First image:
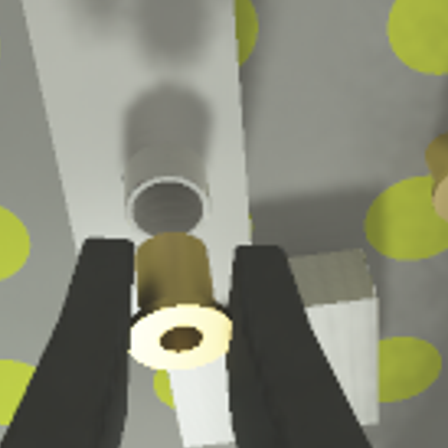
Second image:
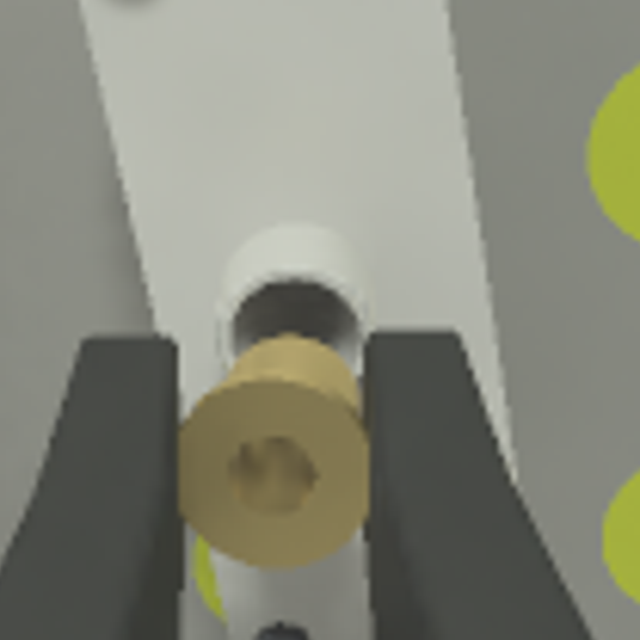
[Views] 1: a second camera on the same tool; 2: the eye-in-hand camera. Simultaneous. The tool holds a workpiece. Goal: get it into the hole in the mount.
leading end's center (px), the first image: (170, 256)
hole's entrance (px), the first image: (167, 210)
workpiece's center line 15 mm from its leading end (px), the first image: (180, 330)
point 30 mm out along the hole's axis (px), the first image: (175, 334)
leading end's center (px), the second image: (291, 401)
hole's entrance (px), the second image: (295, 338)
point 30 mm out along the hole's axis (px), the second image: (285, 510)
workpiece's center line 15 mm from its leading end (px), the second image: (274, 467)
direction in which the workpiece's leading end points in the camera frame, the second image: [0.08, -0.30, 0.95]
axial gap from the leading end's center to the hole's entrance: 12.3 mm
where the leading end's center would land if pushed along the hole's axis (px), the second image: (295, 337)
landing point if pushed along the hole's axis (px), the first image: (167, 210)

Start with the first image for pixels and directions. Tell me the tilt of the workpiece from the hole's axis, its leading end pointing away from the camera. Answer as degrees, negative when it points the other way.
-9

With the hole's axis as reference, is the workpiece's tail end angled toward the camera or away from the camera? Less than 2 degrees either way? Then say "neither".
away

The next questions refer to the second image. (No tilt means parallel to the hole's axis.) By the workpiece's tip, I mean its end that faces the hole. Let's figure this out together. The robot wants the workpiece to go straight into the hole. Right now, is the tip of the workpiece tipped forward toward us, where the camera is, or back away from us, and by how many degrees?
Back away from us, 8 degrees.

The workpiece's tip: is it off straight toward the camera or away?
Away, by 8°.
